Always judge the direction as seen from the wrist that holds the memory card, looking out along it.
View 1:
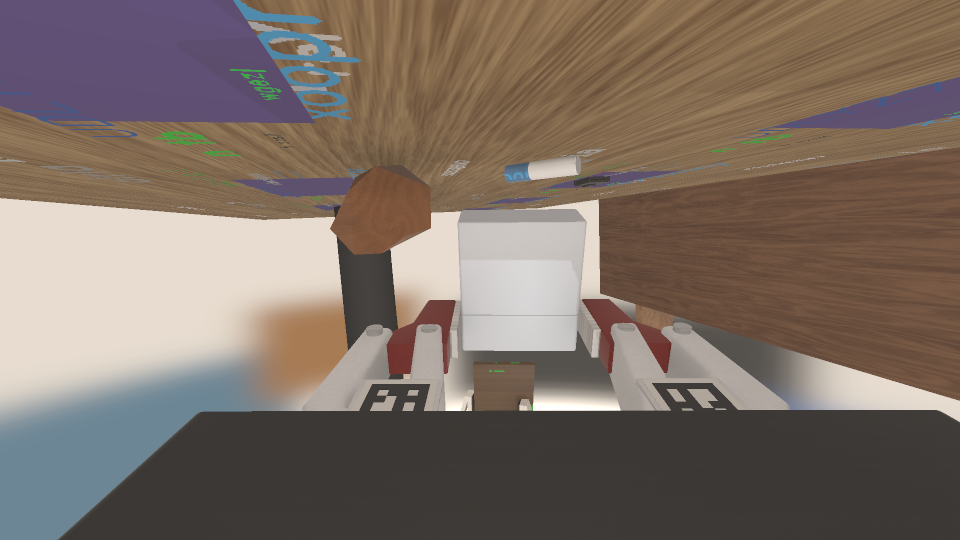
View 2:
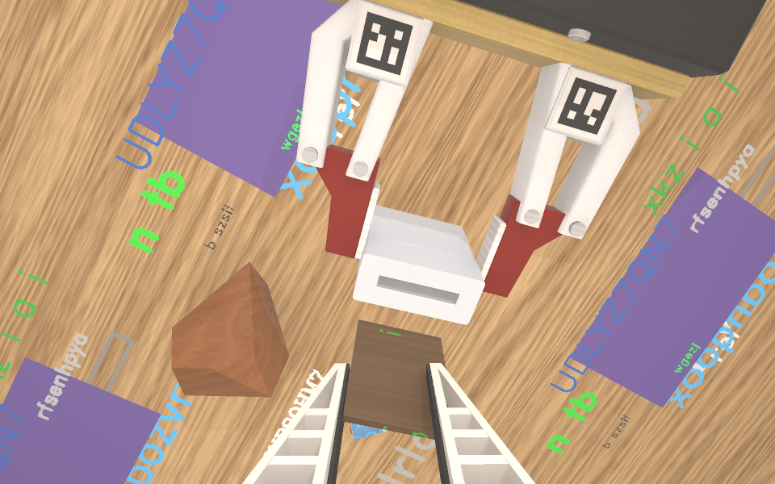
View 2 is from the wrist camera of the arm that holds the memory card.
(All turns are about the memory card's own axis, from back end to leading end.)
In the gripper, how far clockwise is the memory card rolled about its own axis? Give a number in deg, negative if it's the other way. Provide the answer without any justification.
15
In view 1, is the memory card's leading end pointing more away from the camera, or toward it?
Toward
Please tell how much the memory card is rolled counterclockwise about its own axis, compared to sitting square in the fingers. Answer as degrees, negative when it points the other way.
-15
